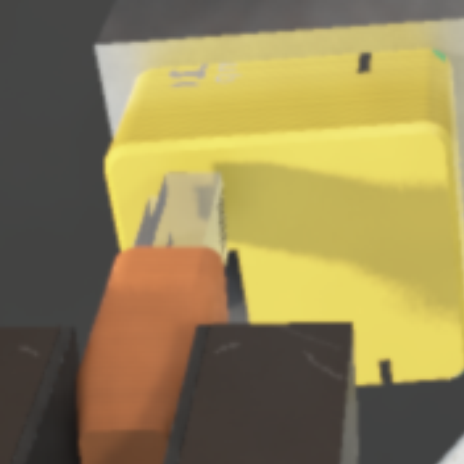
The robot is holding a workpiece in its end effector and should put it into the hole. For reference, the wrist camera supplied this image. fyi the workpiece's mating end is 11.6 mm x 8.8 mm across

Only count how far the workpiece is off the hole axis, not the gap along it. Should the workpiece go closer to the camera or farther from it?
Farther
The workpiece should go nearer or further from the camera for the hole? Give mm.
Further, 14 mm.
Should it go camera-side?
No.
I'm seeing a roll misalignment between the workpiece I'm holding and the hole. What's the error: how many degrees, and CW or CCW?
4° CW
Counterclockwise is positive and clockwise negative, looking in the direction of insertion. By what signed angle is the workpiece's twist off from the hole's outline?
-4°
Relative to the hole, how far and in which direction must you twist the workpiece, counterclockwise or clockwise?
Twist it 4° counterclockwise.
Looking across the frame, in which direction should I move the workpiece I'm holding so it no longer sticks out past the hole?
To the right.
